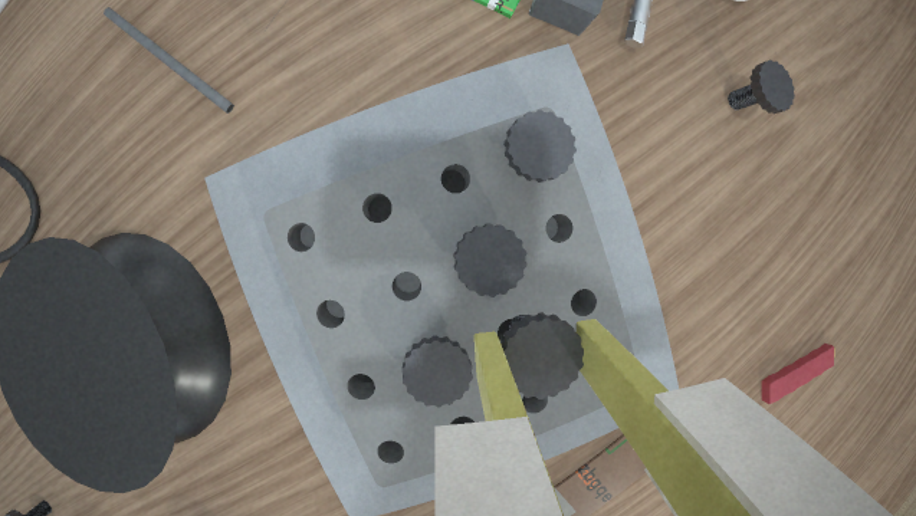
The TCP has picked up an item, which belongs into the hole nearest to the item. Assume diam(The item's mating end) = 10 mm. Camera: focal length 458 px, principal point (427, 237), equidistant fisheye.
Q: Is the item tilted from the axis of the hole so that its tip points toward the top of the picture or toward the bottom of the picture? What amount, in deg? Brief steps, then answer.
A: Tip at (521, 327)
30 mm back along its center line: (540, 355)
If it were straight, that would be at (544, 351)
The difference has a component of 3.5 px toward the bottom of the picture
At about 3.35 px/mm, that's 3.5 / 3.35 = 1.0 mm
Its tail end leans asin(1.0 / 30) = 2° that way, so its tip points toward the top of the picture
Final answer: 2° up
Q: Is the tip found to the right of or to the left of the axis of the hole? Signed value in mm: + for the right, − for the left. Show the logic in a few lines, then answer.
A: Tip at (521, 327), hole at (511, 332)
Gap along the axis ≈ 9.2 mm
Pushed straight in, it lands at (516, 322)
Its miss has a component of 4.1 px to the right
Scale that way ≈ 2.66 px/mm
Offset = 4.1 / 2.66 = 1.5 mm
Final answer: +1.5
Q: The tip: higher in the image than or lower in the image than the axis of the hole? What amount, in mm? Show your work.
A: Tip at (521, 327), hole at (511, 332)
Gap along the axis ≈ 9.2 mm
Pushed straight in, it lands at (516, 322)
Its miss has a component of 10.4 px toward the top of the picture
Scale that way ≈ 2.64 px/mm
Offset = 10.4 / 2.64 = 3.9 mm
Final answer: 3.9 mm higher
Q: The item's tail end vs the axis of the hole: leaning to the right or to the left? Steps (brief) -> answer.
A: Tip at (521, 327)
30 mm back along its center line: (540, 355)
If it were straight, that would be at (544, 351)
The difference has a component of 3.7 px to the left
At about 3.37 px/mm, that's 3.7 / 3.37 = 1.1 mm
Its tail end leans asin(1.1 / 30) = 2° that way, so its tip points to the right
Final answer: left
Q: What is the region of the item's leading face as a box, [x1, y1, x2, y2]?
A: [508, 314, 534, 340]
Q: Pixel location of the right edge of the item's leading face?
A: (534, 327)
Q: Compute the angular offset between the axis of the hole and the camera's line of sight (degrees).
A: 18
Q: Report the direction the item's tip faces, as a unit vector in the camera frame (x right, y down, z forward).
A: [0.02, -0.07, 1.00]
